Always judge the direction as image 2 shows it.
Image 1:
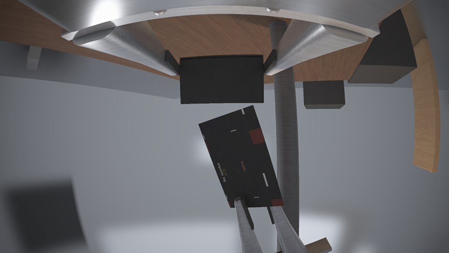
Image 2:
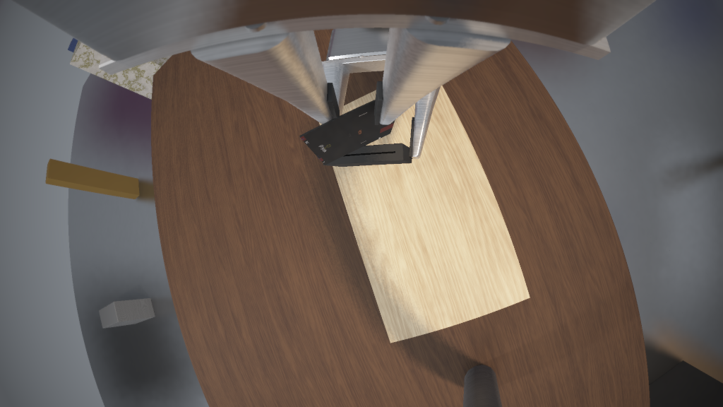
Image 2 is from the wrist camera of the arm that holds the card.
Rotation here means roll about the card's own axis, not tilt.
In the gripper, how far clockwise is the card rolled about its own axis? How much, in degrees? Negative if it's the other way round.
-25
